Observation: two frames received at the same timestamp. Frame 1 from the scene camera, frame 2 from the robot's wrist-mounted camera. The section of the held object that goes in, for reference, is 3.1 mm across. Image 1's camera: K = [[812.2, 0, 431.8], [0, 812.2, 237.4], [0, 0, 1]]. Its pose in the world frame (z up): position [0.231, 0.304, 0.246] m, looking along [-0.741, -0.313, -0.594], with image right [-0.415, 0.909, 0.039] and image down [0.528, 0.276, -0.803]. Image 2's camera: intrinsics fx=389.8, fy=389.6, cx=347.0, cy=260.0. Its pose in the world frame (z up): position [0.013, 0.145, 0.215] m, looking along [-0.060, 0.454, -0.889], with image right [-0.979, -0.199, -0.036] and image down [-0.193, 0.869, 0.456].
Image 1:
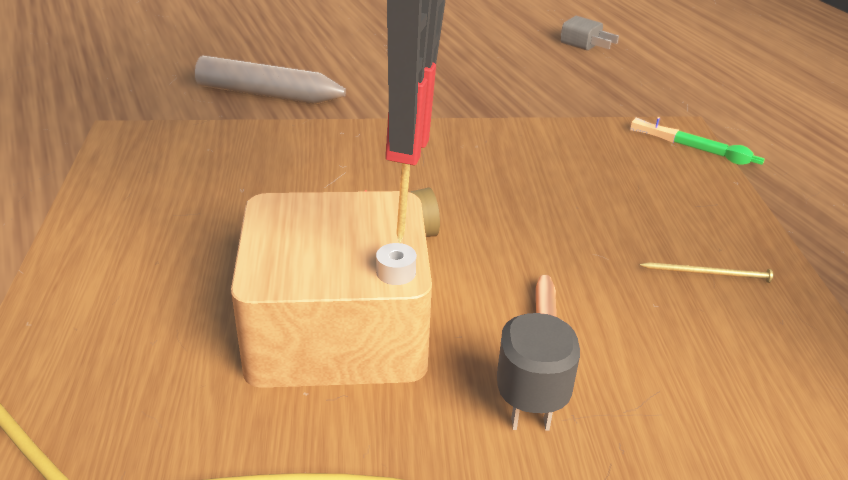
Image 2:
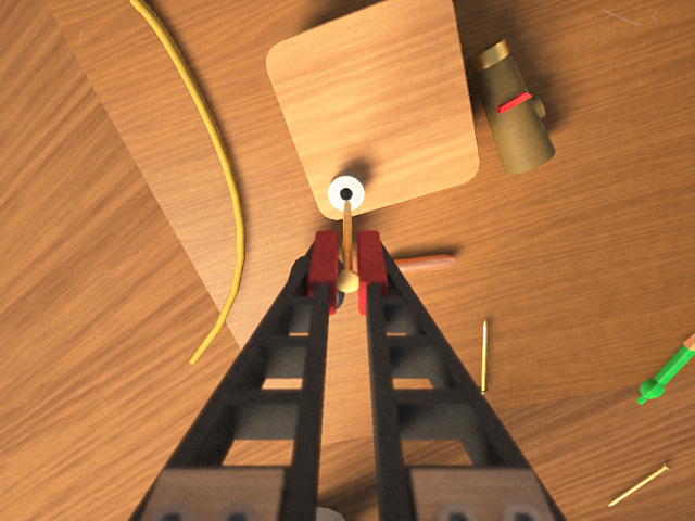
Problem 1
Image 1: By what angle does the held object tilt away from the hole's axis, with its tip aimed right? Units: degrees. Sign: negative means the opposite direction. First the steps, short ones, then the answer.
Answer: Tip at (399, 243)
30 mm back along its center line: (405, 175)
If it were straight, that would be at (400, 176)
The difference has a component of 4.1 px right
At about 2.78 px/mm, that's 4.1 / 2.78 = 1.5 mm
Its back end leans asin(1.5 / 30) = 3° that way, so its tip points left
Answer: -3
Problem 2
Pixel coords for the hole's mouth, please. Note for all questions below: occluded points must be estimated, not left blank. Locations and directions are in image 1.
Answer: (396, 255)
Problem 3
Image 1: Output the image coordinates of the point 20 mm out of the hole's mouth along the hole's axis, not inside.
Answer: (397, 212)
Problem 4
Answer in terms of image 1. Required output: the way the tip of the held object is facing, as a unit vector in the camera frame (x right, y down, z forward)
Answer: [-0.09, 0.82, 0.57]
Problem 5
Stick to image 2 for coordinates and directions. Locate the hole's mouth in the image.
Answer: (346, 194)
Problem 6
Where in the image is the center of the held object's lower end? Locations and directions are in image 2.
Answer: (347, 200)
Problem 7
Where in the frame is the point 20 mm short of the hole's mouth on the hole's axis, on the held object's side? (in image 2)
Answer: (344, 210)
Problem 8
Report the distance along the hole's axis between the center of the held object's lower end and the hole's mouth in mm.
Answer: 5.4 mm
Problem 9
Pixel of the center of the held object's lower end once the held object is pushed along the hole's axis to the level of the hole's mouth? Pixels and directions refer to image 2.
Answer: (347, 196)
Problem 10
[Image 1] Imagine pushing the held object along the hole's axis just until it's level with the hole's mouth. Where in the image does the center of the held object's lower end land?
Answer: (399, 254)
